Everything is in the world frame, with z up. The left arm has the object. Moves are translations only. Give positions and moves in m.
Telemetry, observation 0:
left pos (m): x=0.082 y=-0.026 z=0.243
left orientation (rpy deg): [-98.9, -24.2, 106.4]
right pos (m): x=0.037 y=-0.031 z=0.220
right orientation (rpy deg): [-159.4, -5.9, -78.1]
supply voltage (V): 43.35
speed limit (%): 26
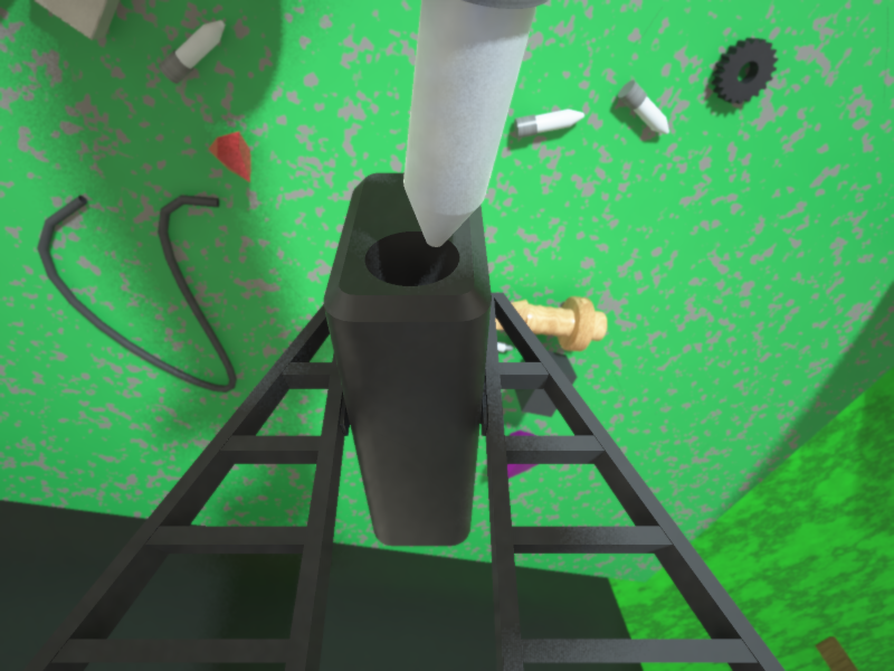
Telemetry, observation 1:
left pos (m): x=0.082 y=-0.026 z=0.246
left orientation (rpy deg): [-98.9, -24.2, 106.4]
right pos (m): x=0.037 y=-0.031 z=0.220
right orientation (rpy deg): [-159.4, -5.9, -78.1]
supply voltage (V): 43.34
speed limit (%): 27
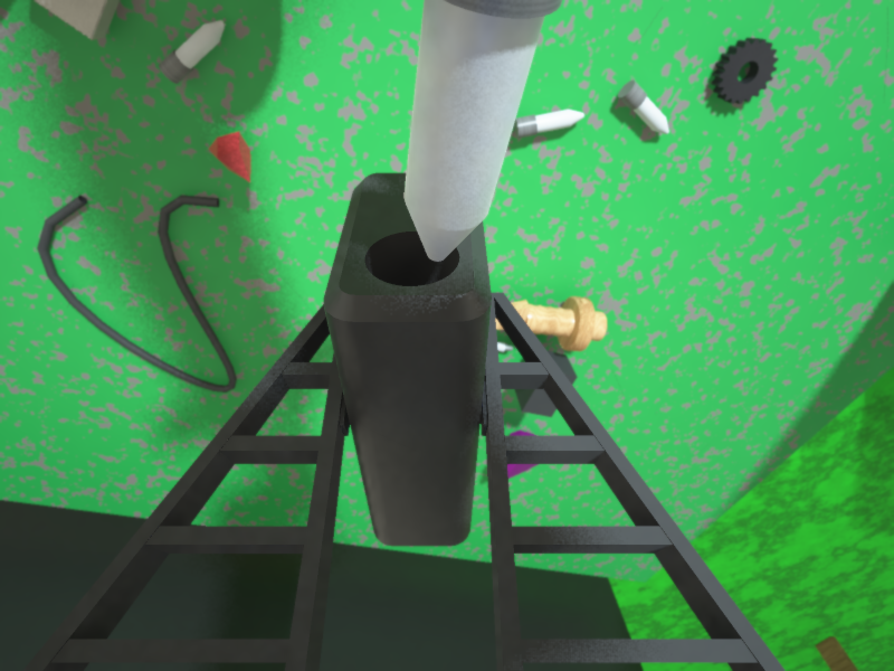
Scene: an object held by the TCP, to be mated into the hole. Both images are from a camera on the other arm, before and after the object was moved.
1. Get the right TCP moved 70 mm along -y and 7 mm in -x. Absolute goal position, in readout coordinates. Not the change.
x=0.030 y=-0.101 z=0.220

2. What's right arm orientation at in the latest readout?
[-159.4, -5.9, -78.1]
